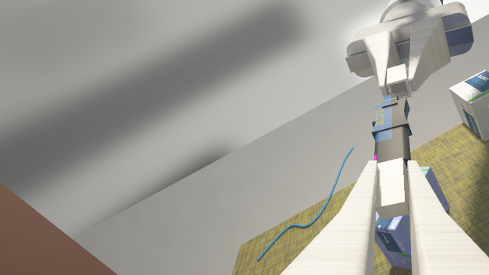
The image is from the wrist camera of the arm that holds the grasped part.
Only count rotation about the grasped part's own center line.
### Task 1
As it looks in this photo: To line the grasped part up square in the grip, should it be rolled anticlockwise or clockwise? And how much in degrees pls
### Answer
Clockwise, 17°

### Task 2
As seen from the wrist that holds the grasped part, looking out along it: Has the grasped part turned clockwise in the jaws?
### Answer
No

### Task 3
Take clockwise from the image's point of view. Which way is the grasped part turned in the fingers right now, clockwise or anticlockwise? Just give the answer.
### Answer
Anticlockwise
